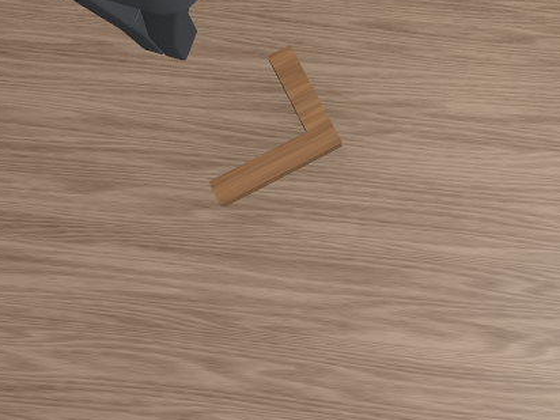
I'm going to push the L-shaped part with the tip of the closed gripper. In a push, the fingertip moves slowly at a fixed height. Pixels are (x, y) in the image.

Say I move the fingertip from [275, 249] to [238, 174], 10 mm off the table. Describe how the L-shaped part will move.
It slides, and turns clockwise by about 20° (seen from above).
